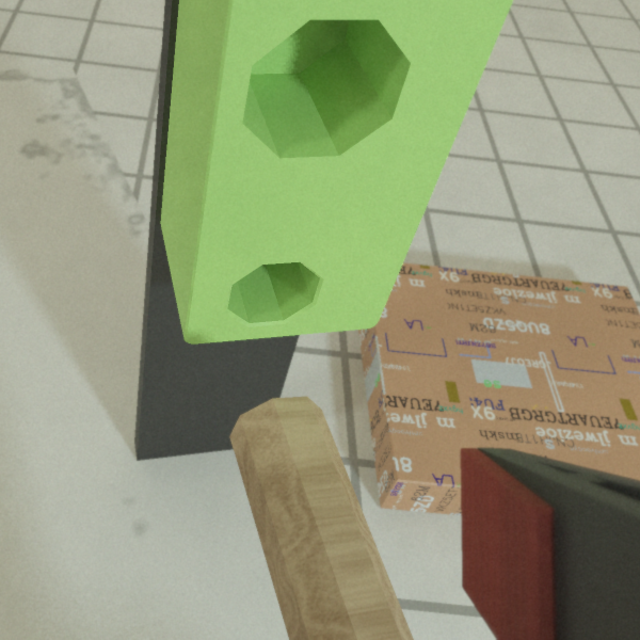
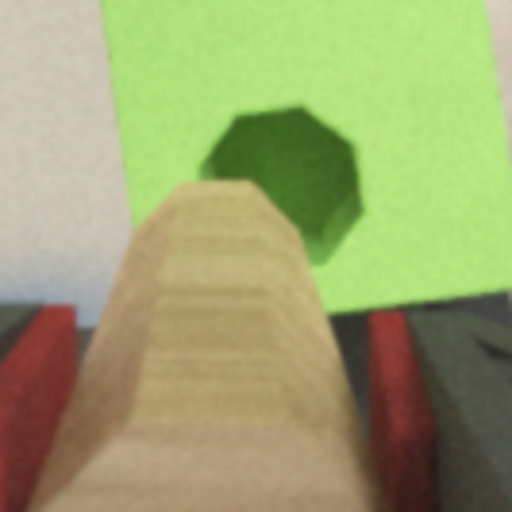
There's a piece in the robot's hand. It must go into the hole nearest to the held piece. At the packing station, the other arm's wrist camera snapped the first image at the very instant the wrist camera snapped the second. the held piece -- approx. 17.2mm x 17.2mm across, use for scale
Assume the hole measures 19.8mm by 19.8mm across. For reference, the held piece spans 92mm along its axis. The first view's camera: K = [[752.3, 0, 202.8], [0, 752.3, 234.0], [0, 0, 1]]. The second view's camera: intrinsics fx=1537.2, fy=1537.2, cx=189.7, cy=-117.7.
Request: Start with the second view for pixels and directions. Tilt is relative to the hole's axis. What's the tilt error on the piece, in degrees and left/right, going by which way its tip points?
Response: 3° left
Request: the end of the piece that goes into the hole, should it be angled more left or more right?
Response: right
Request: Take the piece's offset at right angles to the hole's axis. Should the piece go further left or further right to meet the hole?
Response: right
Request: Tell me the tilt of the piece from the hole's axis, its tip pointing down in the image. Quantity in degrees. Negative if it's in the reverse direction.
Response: 1
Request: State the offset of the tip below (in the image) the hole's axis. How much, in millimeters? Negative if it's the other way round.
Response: 3
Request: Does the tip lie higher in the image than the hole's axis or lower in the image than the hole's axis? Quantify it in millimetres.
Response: Lower, 3 mm
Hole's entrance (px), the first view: [274, 295]
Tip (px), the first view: [275, 423]
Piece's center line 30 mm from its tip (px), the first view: [329, 579]
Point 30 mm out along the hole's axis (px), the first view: [312, 414]
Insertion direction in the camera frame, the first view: [-0.18, -0.71, 0.69]
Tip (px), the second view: [216, 263]
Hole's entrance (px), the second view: [280, 191]
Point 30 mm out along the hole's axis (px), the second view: [277, 233]
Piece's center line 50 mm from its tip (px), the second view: [213, 383]
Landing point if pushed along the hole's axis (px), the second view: [229, 217]
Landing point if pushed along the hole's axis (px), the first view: [242, 305]
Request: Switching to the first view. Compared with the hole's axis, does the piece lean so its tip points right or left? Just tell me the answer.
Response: Left
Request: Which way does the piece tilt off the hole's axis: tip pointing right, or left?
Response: Left
